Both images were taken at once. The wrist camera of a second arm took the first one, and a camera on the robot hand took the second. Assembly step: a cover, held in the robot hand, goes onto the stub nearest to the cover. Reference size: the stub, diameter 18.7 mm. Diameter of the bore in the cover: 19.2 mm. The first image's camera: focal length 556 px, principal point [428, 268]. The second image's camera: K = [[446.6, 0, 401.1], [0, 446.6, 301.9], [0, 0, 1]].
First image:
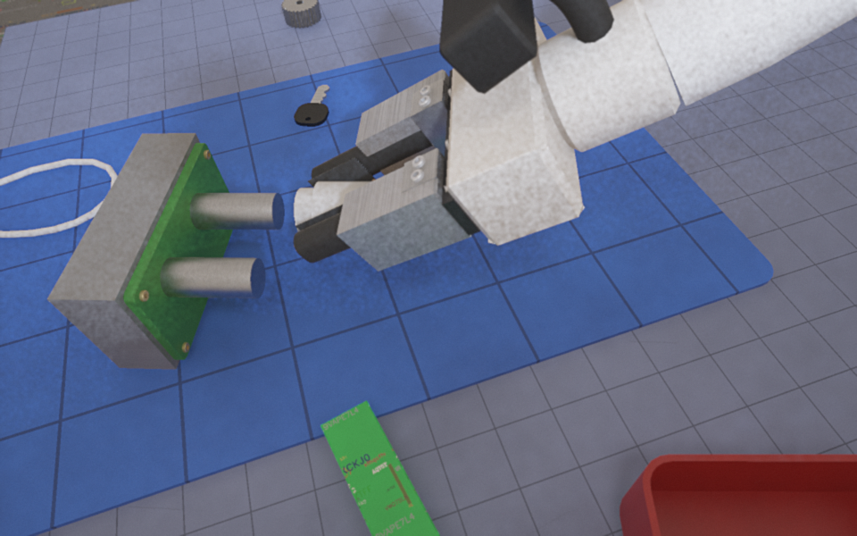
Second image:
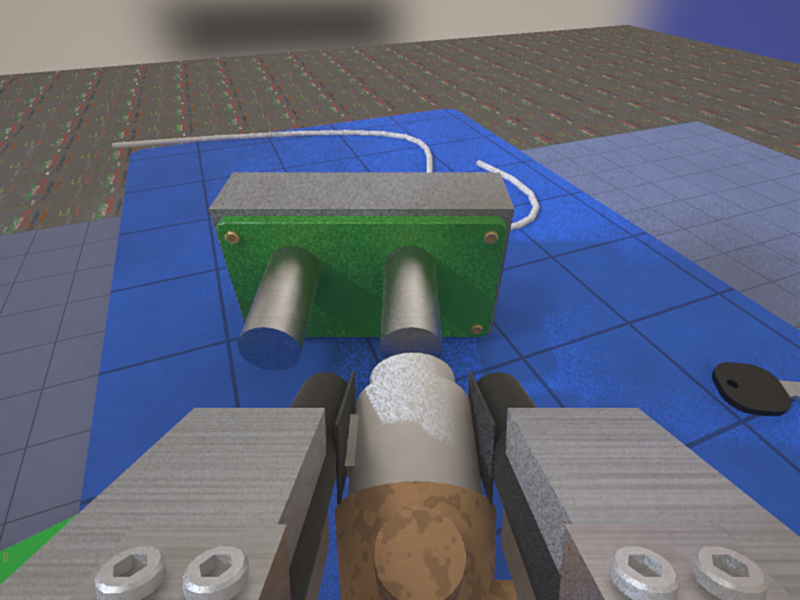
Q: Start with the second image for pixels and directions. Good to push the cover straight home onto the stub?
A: Yes. It's lined up and straight, so guide it straight on.
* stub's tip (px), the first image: [278, 211]
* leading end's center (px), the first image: [301, 211]
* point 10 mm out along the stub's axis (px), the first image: [297, 211]
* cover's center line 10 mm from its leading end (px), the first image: [320, 211]
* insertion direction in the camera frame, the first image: [-1.00, -0.01, 0.08]
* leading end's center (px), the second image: [412, 380]
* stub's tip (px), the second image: [411, 349]
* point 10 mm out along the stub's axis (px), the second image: [412, 375]
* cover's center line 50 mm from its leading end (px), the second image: [416, 583]
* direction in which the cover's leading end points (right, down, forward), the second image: [0.00, -0.65, 0.76]
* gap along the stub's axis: 12 mm
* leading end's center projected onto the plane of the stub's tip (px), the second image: [411, 349]
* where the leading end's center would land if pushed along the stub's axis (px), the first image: [278, 211]
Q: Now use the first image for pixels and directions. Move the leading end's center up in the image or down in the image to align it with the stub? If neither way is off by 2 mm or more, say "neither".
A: neither
